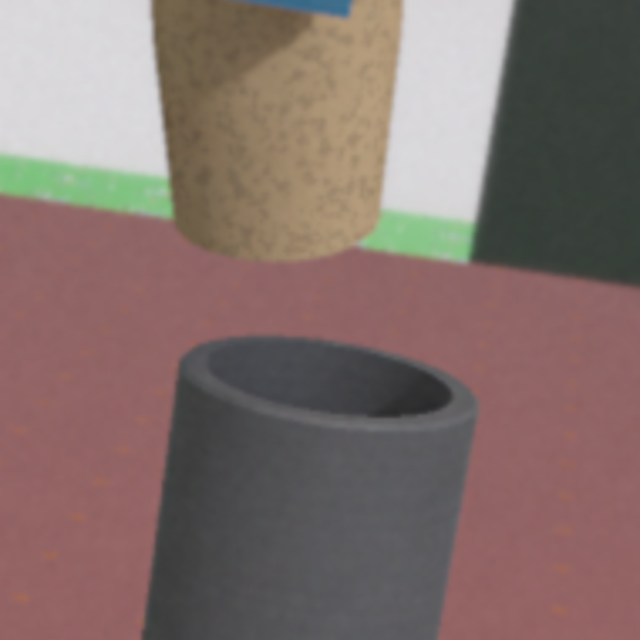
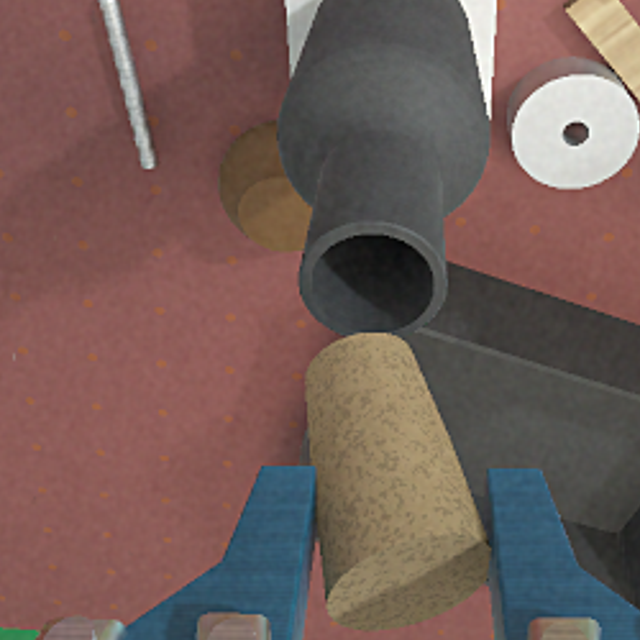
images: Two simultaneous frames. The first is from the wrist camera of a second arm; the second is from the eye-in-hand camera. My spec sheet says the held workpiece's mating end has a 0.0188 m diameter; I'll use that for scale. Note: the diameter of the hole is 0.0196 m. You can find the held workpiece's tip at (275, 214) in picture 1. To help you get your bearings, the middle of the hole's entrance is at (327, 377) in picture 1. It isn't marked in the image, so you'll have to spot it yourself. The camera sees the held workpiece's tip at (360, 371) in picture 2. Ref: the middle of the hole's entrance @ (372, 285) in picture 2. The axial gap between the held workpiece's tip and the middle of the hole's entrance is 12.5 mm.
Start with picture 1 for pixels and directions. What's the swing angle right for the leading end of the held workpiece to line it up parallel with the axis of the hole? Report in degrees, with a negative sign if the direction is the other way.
-7
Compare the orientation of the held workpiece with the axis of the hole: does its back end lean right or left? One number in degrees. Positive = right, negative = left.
-7
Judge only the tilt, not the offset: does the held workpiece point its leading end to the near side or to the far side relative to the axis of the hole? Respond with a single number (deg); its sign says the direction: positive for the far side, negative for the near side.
15
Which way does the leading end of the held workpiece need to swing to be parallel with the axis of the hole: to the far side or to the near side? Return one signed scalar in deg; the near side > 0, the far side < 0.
15
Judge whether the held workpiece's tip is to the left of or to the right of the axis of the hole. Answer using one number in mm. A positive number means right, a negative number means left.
-6
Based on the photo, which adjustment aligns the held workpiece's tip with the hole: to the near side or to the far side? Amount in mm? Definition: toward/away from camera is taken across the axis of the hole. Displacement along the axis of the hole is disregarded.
Near side, 1 mm
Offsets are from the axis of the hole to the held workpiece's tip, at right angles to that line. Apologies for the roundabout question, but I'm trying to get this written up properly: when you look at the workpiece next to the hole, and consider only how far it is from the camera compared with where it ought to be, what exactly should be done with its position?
Move it closer to the camera
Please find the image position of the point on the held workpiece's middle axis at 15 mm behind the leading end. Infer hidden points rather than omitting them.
(275, 39)
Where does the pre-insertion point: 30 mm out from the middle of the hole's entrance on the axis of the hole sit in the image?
(385, 6)
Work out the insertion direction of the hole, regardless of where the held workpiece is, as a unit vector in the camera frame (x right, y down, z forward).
[-0.08, 0.95, 0.29]
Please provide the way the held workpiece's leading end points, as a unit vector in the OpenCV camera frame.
[0.11, 0.86, 0.49]
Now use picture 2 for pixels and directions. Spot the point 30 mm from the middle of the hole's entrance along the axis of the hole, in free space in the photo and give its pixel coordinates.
(361, 439)
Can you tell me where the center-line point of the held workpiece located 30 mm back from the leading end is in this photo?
(411, 578)
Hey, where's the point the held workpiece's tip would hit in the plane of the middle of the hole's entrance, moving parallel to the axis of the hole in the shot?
(365, 314)
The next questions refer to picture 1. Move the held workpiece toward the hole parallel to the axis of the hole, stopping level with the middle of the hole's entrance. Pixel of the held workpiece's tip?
(254, 362)
